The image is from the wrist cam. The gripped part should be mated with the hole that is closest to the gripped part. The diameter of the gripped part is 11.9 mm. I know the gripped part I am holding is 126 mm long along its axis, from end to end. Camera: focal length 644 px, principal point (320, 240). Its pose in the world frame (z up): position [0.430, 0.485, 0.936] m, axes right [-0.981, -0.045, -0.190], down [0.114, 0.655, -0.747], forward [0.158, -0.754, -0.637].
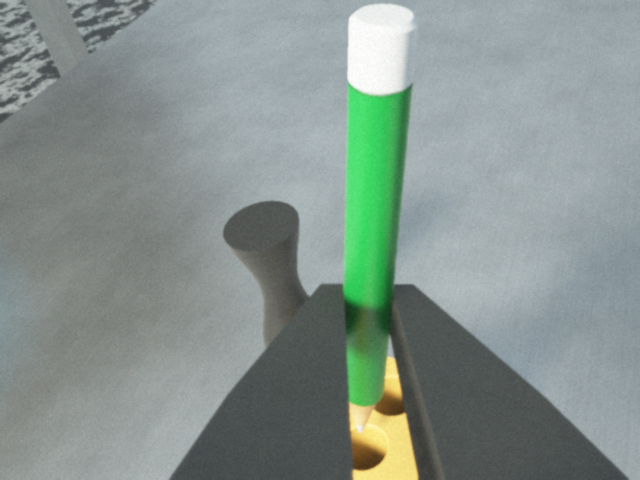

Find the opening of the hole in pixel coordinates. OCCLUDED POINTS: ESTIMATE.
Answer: (363, 446)
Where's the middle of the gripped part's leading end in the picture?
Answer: (360, 430)
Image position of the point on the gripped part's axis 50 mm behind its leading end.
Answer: (367, 316)
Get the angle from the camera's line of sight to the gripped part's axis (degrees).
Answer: 33 degrees
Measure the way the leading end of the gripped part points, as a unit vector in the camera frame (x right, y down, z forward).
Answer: [0.01, 0.76, 0.65]
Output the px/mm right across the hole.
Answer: 3.3
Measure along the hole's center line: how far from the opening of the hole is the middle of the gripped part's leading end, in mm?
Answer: 6 mm
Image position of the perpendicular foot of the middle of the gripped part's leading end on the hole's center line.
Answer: (360, 435)
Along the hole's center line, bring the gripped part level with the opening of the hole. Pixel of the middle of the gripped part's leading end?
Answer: (363, 441)
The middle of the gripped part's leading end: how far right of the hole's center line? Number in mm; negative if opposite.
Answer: 0
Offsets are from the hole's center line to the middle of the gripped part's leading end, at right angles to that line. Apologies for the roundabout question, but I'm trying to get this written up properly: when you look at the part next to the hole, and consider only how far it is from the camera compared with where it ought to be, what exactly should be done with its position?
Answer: Move it closer to the camera
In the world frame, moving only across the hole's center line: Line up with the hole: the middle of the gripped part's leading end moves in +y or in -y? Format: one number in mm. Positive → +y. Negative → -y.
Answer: 2
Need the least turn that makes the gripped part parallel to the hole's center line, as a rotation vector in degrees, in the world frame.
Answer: [0, 10, 0]
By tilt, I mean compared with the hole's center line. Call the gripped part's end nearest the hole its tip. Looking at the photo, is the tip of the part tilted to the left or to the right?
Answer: To the left.
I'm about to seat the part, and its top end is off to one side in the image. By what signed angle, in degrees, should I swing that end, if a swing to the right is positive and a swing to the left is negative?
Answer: -10°
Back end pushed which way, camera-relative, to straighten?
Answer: Away from the camera.
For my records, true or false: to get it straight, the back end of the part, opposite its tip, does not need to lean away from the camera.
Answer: False
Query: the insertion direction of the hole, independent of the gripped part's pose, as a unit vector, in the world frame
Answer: [0.00, 0.00, -1.00]
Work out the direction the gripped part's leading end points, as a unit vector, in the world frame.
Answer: [0.18, 0.01, -0.98]
